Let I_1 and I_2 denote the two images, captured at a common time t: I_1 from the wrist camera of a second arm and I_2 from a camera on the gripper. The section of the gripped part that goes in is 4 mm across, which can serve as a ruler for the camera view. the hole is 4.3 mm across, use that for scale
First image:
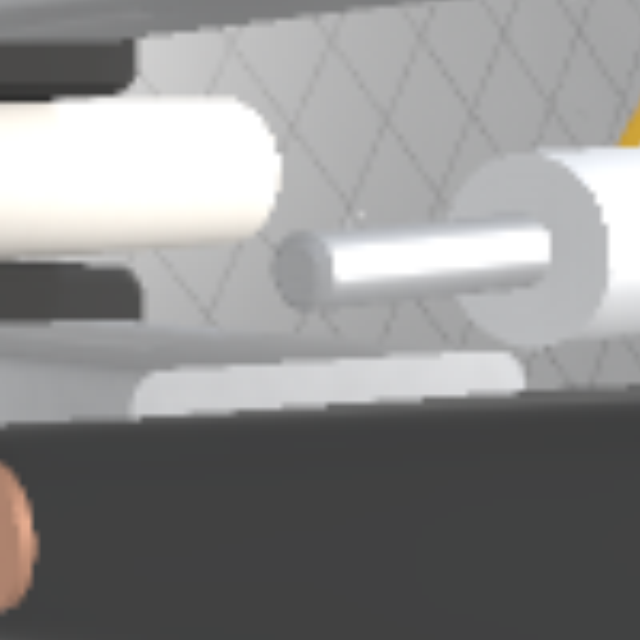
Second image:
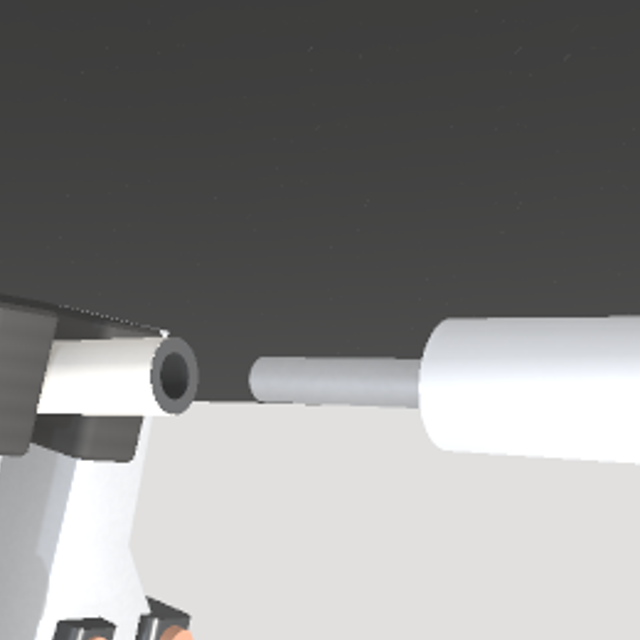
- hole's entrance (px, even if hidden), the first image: (220, 171)
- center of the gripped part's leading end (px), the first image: (295, 272)
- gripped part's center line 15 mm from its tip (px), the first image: (489, 253)
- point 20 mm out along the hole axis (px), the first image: (476, 160)
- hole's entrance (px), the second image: (174, 376)
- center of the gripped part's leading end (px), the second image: (257, 379)
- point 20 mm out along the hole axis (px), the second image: (382, 373)
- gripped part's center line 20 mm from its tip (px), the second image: (476, 385)
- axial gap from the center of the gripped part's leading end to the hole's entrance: 5.3 mm
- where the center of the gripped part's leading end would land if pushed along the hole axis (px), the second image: (208, 379)
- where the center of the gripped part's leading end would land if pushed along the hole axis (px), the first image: (222, 279)

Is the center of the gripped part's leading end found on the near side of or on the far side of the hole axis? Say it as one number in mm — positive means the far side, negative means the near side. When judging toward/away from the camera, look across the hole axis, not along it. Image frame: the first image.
0.3

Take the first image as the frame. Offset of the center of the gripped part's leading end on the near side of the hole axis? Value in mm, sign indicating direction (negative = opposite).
-0.3

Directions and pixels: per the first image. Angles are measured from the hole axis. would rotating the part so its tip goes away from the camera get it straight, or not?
no

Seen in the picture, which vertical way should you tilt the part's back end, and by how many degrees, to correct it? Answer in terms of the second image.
Up, 2°

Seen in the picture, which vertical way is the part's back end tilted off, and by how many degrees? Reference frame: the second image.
Down, 2°
